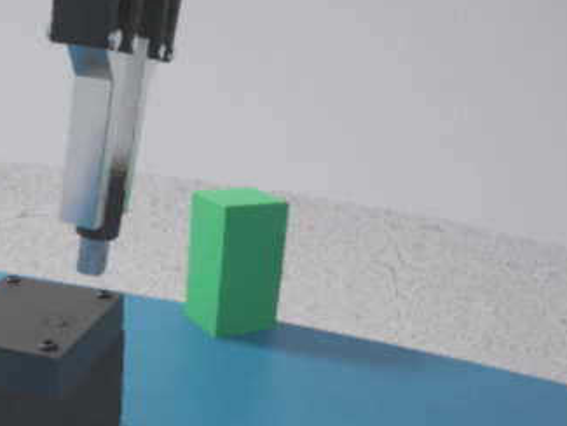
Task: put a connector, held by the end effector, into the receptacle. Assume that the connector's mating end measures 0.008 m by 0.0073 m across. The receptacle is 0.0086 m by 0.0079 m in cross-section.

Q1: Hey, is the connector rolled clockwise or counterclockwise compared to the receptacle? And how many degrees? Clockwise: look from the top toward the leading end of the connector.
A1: Unclear from this view: somewhere between 15° clockwise and 16° counterclockwise. I'd look again from closer, or from another side.
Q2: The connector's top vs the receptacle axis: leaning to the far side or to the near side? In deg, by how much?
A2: 2° to the far side
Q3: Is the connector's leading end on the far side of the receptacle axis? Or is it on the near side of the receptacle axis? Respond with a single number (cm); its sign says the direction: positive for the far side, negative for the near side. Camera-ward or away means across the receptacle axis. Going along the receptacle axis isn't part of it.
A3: -0.15
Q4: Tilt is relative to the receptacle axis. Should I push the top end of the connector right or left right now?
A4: Left
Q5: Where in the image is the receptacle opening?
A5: (58, 320)
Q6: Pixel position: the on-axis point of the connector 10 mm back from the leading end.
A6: (95, 241)
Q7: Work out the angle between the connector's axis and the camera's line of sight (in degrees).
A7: 73
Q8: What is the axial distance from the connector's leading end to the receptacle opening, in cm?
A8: 1.73
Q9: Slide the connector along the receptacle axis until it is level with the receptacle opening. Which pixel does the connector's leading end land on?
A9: (90, 322)
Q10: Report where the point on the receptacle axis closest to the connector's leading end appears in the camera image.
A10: (57, 270)
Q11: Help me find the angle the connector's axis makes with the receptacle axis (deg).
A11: 9
